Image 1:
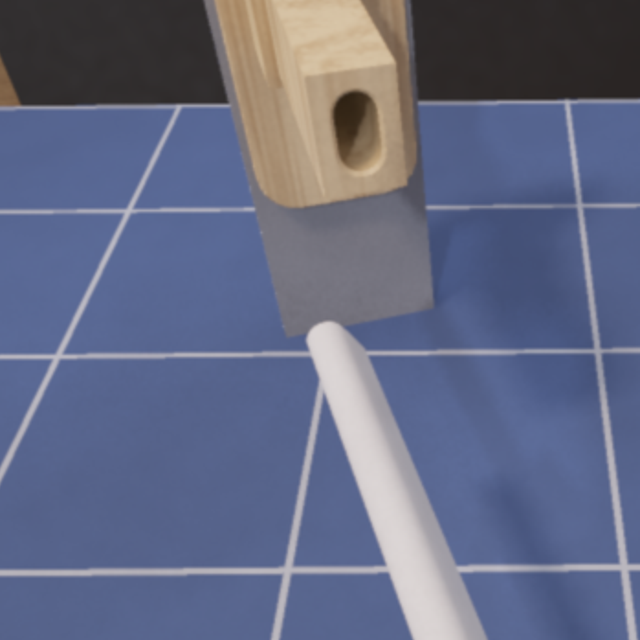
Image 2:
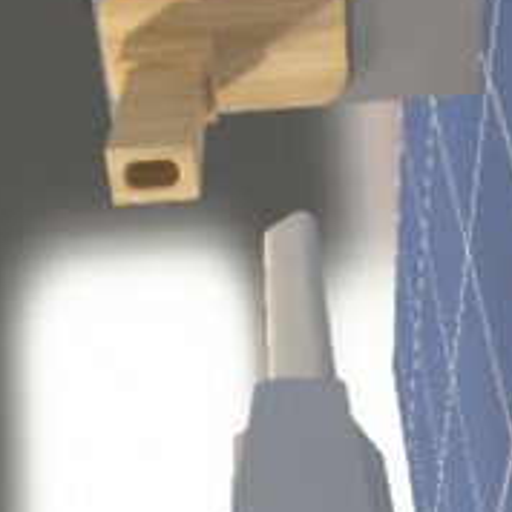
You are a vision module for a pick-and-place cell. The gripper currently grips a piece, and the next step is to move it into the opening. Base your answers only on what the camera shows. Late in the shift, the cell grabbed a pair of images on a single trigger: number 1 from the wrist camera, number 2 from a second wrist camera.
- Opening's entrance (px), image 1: (358, 134)
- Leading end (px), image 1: (337, 348)
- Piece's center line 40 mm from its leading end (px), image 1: (425, 573)
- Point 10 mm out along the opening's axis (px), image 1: (376, 174)
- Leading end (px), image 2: (290, 231)
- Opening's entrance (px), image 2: (152, 174)
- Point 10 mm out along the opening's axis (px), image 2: (147, 201)
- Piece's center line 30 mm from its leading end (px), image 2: (298, 327)
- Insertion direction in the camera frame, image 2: [-0.05, -0.48, 0.88]
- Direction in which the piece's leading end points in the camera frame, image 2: [-0.05, -0.44, 0.90]
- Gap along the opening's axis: 0.97 cm
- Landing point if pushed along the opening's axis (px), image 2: (287, 205)
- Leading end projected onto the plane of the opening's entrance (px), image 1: (324, 306)

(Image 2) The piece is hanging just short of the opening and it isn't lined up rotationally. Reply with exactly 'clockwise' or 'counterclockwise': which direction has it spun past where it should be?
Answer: counterclockwise

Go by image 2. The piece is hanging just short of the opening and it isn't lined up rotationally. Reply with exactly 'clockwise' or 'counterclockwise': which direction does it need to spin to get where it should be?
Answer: clockwise

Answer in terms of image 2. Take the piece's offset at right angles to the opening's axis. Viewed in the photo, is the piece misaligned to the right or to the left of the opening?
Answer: Right

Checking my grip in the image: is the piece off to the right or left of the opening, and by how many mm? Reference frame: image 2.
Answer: Right, 24.1 mm

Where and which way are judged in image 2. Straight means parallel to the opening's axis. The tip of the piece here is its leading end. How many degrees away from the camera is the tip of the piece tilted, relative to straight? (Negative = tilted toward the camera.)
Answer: 2.4°

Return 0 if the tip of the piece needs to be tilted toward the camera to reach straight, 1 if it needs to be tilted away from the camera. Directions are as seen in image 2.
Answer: 0

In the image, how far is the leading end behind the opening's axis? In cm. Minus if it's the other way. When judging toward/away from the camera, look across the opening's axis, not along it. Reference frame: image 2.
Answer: 0.49

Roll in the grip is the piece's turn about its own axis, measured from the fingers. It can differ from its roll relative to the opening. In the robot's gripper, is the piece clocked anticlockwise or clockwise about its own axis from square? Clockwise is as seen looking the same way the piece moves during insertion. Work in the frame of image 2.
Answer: Anticlockwise
